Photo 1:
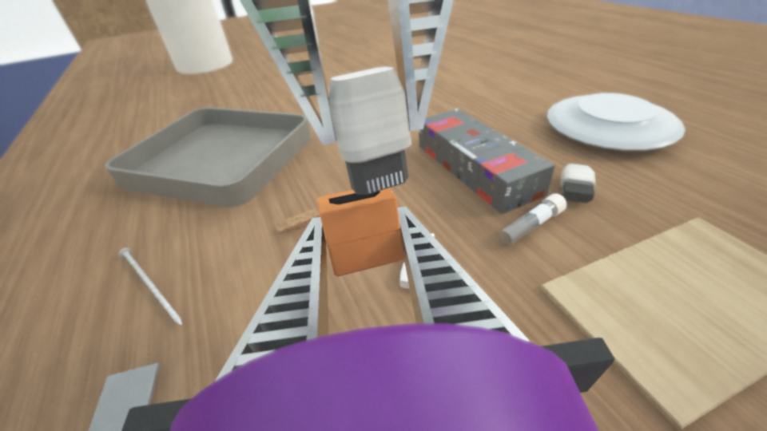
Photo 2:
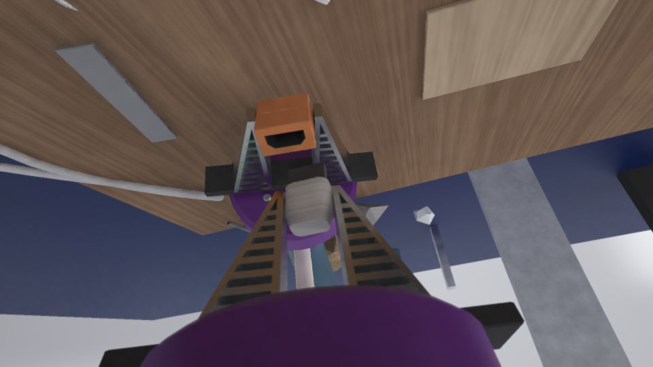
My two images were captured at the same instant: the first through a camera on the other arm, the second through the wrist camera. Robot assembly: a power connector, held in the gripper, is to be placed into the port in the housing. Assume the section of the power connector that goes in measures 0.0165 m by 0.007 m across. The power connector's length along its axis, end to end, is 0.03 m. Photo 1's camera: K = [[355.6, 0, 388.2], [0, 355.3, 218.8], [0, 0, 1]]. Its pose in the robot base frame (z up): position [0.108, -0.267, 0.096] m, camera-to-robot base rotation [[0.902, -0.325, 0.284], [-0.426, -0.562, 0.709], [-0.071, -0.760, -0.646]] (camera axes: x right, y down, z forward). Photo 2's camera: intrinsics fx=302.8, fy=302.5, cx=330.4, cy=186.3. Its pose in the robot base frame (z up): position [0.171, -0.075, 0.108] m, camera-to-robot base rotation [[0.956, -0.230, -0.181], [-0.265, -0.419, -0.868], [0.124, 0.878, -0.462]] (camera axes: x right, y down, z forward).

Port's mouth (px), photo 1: (355, 197)
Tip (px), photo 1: (382, 185)
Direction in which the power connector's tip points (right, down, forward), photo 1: [0.15, 0.86, 0.48]
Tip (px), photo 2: (308, 170)
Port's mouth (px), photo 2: (285, 139)
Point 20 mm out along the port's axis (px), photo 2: (285, 171)
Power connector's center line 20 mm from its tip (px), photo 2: (309, 206)
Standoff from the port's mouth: 7.0 mm
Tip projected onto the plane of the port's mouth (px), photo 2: (307, 160)
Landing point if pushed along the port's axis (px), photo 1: (385, 207)
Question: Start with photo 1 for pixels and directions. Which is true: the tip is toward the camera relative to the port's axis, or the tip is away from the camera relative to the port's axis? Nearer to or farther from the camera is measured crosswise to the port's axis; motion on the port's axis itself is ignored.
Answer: Toward
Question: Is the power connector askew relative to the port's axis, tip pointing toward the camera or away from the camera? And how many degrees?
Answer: 4° away
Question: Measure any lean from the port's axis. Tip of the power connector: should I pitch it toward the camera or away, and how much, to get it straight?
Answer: Toward, 4°
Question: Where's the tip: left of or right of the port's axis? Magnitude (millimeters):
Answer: 8.7 mm right
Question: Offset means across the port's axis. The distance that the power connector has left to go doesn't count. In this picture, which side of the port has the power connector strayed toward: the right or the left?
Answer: It has strayed toward the right.
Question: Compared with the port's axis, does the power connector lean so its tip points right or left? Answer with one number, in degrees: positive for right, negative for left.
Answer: 1
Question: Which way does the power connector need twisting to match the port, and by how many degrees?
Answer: Clockwise, 8°
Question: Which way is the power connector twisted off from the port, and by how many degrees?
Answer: Counterclockwise, 8°
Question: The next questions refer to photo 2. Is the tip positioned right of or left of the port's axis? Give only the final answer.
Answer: Right
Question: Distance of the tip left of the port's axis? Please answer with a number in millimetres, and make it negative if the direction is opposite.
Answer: -9.5
